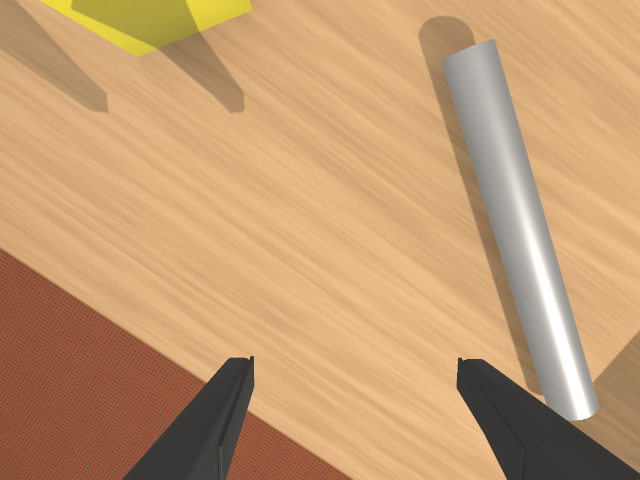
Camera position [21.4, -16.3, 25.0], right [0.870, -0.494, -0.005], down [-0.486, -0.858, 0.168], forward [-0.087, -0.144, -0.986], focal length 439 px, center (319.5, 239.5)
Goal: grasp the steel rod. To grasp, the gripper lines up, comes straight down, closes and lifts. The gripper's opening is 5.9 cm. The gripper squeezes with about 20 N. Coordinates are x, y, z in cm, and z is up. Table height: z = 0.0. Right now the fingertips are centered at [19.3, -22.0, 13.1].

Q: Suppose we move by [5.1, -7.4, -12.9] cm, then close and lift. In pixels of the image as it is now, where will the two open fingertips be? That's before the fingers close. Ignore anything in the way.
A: [424, 332] and [524, 333]

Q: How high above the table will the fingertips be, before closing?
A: 0.2 cm

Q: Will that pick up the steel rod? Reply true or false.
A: false
